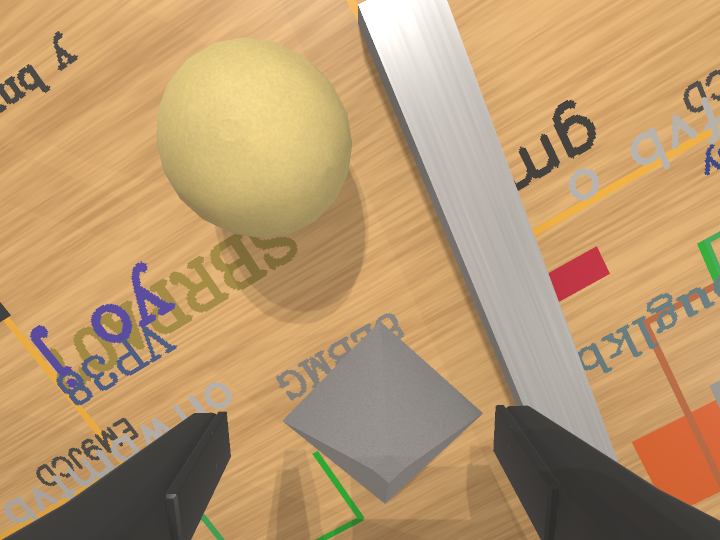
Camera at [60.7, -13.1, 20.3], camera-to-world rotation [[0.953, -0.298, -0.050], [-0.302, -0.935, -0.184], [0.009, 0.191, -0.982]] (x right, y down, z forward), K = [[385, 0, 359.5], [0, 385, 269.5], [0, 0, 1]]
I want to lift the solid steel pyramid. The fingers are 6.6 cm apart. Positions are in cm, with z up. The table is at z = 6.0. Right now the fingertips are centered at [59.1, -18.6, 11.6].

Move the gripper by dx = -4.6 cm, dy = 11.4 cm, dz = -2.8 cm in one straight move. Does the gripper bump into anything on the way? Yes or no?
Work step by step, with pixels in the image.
Path of the gripper's tip: [361, 430] to [74, 57]
Height above the table: 5.6 cm to 2.8 cm
After 7.1 cm, a finger hits the ball at [319, 185].
Answer: Yes

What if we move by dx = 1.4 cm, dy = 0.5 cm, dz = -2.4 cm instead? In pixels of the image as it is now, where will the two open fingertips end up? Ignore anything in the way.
[291, 359] and [506, 355]

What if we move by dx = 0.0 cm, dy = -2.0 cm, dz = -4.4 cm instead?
[287, 408] and [465, 404]

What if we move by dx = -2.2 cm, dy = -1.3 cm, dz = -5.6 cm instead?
[235, 391] and [399, 388]

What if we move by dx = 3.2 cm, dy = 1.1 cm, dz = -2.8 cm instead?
[342, 319] and [554, 315]

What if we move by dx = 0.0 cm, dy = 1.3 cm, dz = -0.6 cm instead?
[218, 376] and [473, 371]
